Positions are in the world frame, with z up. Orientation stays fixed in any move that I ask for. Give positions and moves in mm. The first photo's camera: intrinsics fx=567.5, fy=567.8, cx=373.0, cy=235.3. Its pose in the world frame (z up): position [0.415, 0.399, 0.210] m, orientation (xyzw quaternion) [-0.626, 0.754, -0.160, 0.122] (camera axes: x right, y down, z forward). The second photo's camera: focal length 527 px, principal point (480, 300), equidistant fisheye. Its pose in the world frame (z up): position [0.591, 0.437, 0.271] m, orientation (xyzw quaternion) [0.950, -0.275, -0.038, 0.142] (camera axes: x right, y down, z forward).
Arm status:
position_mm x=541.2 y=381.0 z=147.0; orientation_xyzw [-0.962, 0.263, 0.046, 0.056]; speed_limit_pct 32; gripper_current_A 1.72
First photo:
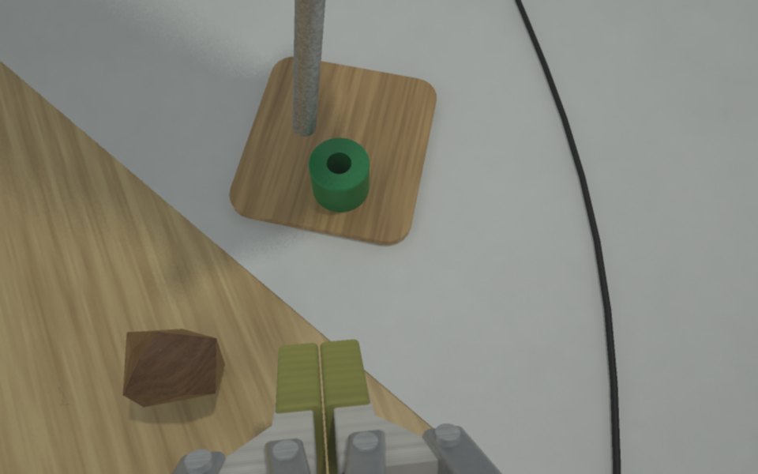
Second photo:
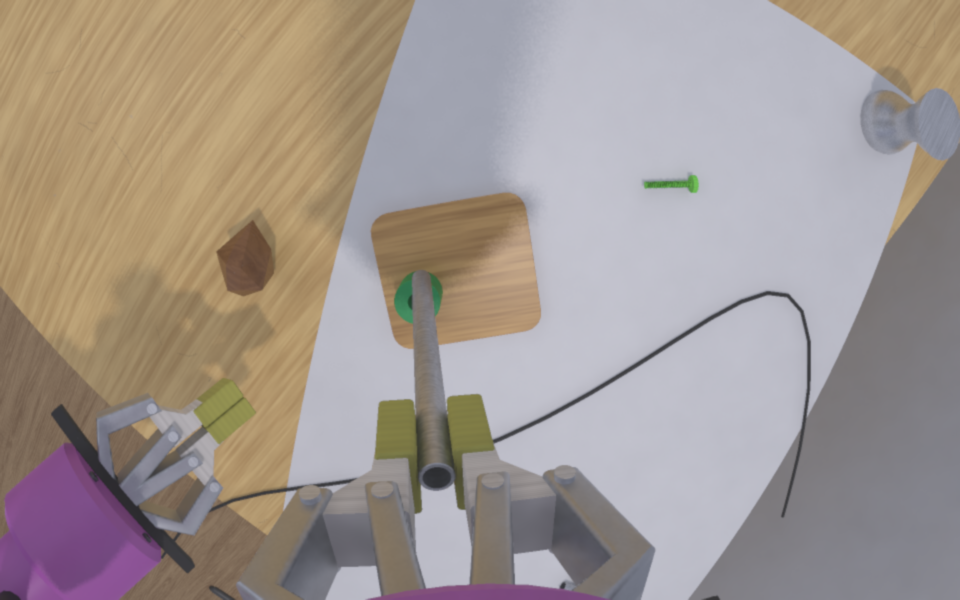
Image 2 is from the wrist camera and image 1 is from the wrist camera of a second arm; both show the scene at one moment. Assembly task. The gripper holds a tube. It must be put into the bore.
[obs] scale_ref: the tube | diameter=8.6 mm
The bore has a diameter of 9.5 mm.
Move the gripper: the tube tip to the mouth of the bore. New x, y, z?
x=530.1 y=370.3 z=136.4
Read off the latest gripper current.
1.72 A
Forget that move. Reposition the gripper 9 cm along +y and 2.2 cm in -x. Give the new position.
x=519.2 y=471.0 z=147.0
